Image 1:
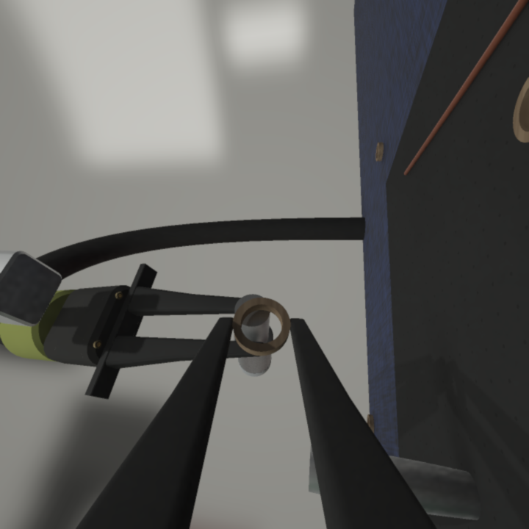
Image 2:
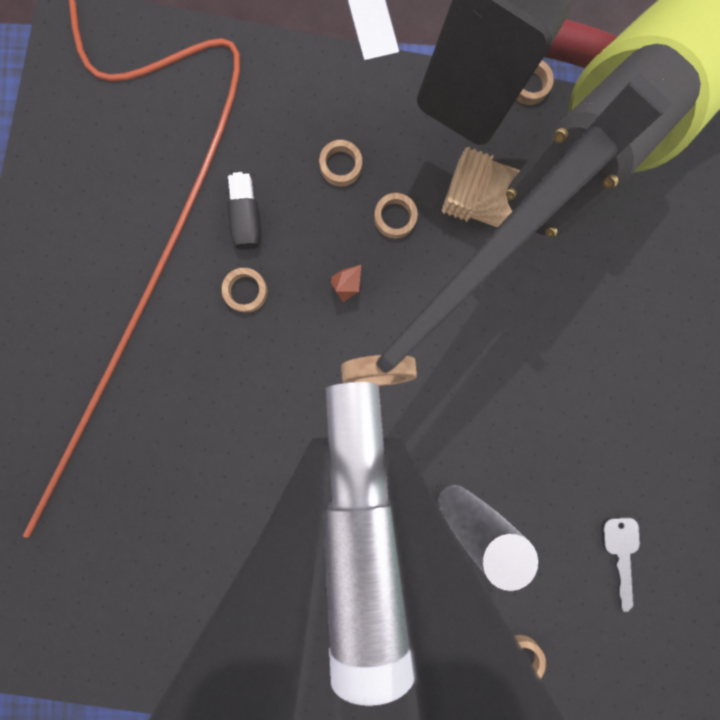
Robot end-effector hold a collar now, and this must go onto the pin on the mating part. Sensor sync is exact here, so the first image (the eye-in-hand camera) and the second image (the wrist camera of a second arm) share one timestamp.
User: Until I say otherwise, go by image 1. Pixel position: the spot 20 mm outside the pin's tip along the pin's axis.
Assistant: (251, 289)
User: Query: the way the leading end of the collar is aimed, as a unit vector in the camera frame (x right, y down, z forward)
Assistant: [-0.01, 0.54, 0.84]
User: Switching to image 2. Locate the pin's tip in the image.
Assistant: (352, 387)
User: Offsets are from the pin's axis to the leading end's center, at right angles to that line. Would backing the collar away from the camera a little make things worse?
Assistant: Yes
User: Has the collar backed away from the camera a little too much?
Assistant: Yes
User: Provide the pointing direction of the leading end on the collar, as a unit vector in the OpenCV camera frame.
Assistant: [0.07, 0.98, -0.19]
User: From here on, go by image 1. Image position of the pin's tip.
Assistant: (252, 309)
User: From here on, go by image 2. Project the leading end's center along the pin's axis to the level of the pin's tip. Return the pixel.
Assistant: (380, 387)
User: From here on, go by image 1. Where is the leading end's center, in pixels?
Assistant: (261, 328)
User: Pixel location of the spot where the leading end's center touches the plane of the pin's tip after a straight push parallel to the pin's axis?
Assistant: (261, 330)
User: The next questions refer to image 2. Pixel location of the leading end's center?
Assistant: (379, 380)
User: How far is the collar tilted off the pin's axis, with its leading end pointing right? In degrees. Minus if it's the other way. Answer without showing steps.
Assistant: 0
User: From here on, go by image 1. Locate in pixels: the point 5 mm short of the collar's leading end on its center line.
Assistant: (261, 323)
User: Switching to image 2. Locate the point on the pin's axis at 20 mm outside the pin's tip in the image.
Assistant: (347, 327)
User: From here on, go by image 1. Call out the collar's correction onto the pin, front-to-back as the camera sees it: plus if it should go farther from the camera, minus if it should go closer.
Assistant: +10.3 mm
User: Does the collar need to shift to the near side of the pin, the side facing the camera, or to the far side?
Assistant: far
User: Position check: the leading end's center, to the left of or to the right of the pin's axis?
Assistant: Right
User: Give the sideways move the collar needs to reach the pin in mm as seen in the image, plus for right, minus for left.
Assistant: -4.0 mm
